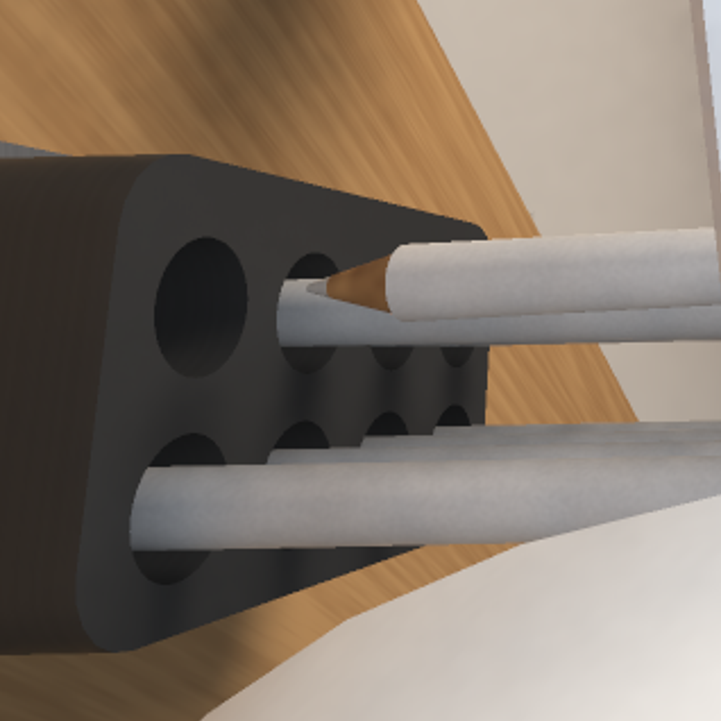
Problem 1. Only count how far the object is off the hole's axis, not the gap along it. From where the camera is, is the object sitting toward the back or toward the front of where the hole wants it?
back

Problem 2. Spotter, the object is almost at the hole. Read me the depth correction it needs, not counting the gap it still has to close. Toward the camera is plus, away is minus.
+1 mm

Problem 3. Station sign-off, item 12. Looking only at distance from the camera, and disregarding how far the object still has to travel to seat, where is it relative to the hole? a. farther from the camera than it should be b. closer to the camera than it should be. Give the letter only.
a

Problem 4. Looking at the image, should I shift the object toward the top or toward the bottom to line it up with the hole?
Shift it toward the bottom of the image.

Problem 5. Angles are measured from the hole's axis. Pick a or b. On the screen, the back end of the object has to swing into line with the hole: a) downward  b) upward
a

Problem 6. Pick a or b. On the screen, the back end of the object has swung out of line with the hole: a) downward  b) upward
b
